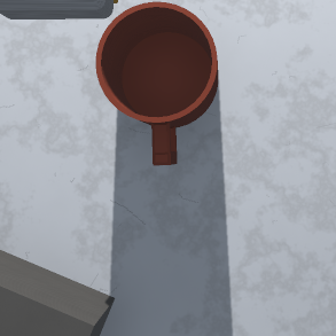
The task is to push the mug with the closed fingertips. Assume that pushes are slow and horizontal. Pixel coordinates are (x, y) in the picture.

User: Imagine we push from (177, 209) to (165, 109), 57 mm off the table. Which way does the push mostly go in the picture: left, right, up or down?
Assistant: up

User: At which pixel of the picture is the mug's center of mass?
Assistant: (164, 80)

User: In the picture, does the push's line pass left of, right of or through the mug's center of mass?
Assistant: Through it

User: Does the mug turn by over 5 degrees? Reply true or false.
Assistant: false
